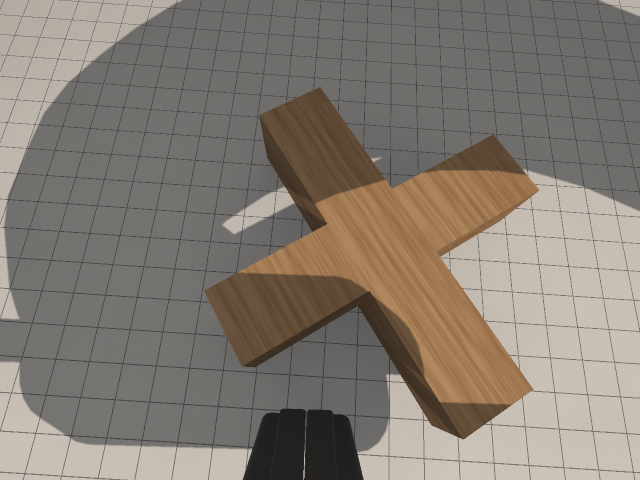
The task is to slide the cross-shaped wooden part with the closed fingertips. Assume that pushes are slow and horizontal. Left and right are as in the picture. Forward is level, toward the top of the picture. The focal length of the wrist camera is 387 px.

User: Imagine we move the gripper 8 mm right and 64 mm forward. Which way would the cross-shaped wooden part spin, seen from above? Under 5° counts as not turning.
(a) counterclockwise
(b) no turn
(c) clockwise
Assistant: c
